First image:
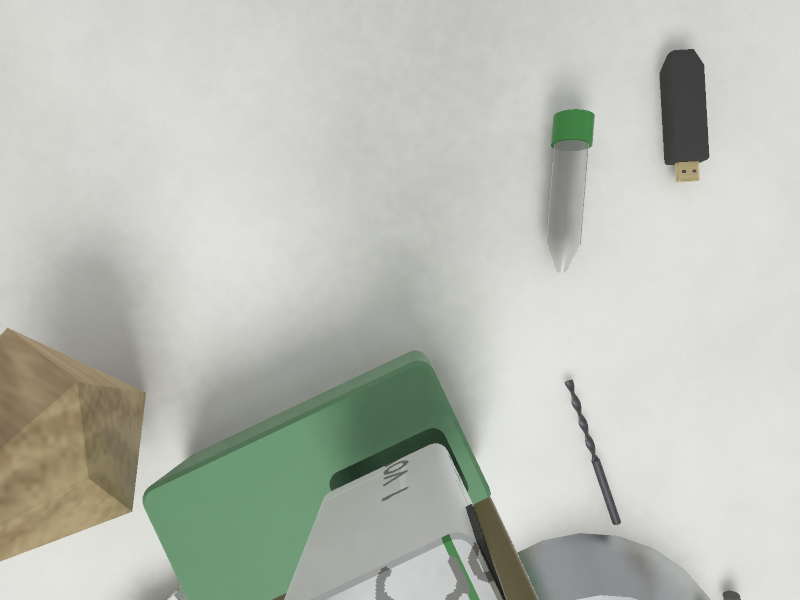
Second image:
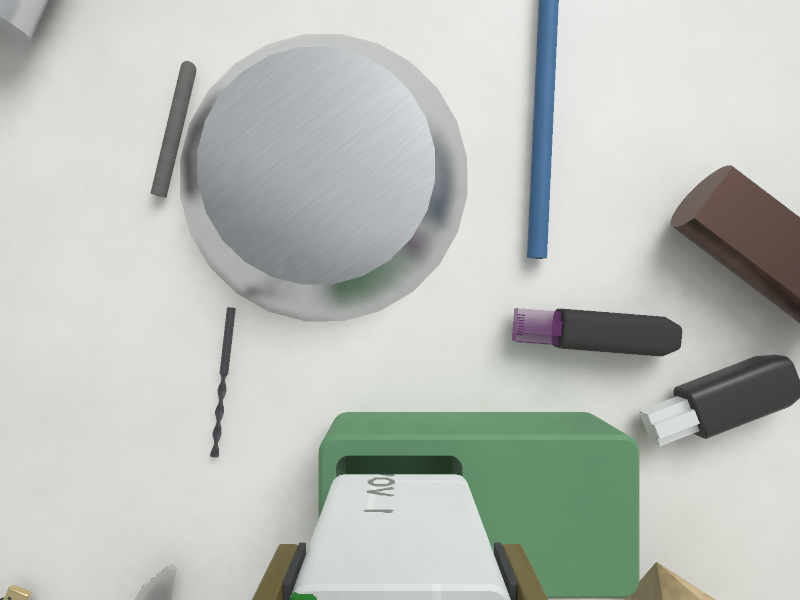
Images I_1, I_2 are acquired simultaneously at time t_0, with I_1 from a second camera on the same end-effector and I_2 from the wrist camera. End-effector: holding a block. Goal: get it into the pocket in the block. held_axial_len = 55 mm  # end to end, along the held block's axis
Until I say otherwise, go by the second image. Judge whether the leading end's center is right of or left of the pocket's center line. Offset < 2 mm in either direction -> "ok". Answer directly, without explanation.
ok
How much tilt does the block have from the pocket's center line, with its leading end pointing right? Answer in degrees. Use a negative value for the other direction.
0
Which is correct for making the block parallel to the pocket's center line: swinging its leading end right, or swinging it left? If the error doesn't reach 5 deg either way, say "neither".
neither
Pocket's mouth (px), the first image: (398, 486)
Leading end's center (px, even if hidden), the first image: (397, 505)
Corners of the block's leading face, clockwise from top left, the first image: (322, 497), (440, 441), (473, 512), (355, 568)
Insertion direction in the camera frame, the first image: [0.00, 0.00, 1.00]
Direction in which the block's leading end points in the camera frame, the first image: [0.00, 0.00, 1.00]
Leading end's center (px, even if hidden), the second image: (399, 515)
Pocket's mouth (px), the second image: (399, 494)
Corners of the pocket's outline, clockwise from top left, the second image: (335, 455), (462, 455), (462, 533), (335, 533)
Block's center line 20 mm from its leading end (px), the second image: (399, 551)
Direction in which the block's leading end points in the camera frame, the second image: [0.00, 0.00, 1.00]
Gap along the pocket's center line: 1.44 cm
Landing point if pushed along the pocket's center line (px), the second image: (399, 495)
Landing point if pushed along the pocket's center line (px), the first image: (398, 485)
